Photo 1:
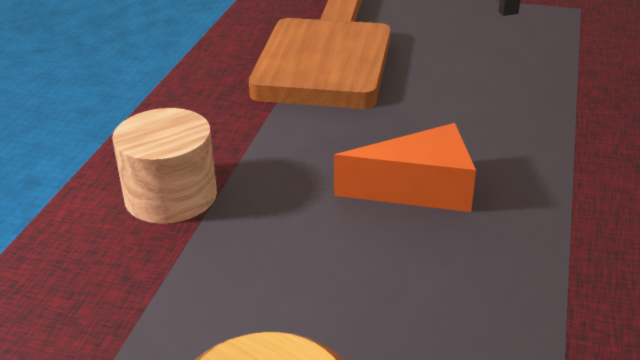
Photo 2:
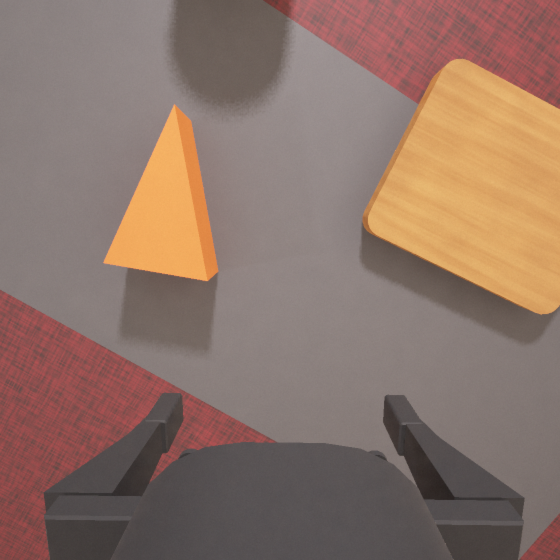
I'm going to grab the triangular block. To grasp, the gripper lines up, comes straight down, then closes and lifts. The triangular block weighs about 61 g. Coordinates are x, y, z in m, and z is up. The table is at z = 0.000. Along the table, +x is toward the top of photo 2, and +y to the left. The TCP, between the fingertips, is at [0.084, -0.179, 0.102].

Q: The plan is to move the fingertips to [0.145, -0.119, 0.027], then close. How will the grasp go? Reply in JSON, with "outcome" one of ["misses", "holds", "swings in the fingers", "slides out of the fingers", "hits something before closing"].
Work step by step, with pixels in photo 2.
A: Open fingertips: [100, 220] and [232, 221]
Their height above the table: 0.027 m
Way in: clear.
The fingers overlap it by 0.004 m from their tips.
Width at the pads: 0.039 m
Once gripped, the pads press on it about 20° from head-on.
Weight: about 61 g
Center of mass: [171, 218], 0.001 m horizontally from the middle of where it's gripped
The pads can hold that.
Answer: {"outcome": "holds"}

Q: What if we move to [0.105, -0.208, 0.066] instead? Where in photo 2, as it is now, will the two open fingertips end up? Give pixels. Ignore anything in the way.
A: [273, 317] and [432, 318]

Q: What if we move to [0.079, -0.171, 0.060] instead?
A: [191, 368] and [340, 369]
